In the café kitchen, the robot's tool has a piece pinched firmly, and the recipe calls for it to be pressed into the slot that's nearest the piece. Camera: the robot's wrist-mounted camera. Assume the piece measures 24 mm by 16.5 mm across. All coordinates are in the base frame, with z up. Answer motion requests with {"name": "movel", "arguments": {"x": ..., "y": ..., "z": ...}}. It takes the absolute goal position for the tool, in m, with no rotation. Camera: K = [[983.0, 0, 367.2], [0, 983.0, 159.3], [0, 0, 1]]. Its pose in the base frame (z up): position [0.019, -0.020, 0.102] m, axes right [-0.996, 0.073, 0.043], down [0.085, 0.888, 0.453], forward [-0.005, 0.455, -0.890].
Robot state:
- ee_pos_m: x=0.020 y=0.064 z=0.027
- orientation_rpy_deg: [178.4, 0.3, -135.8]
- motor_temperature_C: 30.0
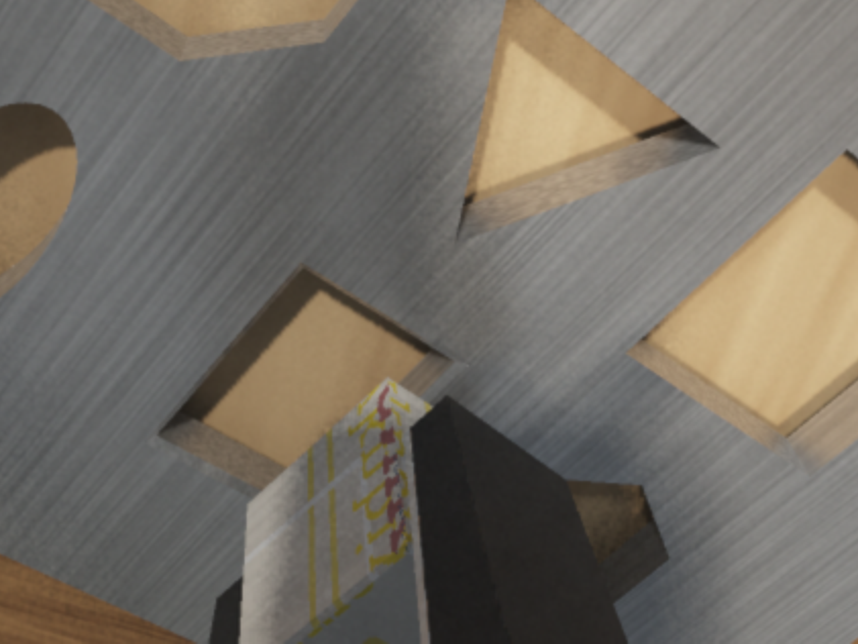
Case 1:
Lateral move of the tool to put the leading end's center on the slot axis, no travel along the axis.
{"name": "movel", "arguments": {"x": 0.027, "y": 0.056, "z": 0.027}}
